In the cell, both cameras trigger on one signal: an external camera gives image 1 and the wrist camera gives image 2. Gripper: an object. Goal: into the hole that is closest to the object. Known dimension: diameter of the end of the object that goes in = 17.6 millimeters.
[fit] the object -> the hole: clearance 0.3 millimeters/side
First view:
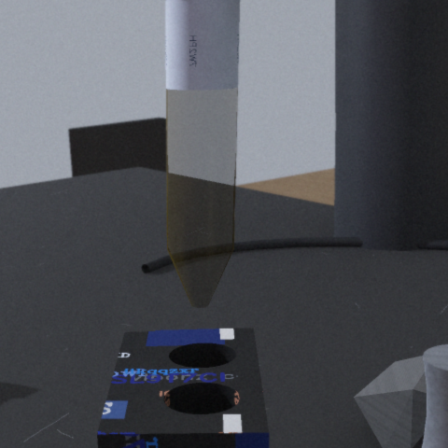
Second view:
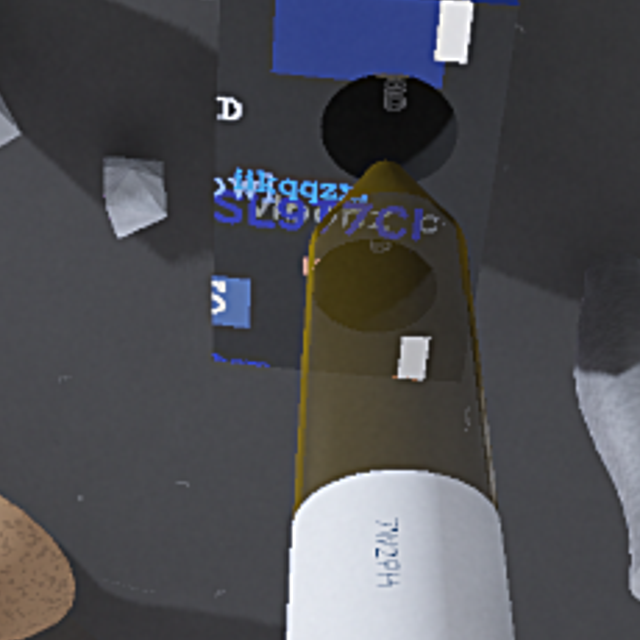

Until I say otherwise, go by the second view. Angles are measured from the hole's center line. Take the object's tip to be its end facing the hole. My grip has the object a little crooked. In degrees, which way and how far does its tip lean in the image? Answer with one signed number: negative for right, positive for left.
2.3°

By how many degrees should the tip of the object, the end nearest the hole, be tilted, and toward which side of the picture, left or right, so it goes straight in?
2.3° to the right

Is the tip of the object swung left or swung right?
It's swung left.

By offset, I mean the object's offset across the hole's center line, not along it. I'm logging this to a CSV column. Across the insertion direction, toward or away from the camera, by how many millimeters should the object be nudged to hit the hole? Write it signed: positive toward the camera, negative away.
-2.2

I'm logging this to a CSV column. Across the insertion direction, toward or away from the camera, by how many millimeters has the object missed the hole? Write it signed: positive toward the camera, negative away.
2.2

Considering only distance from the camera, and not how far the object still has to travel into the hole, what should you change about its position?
Move it farther from the camera
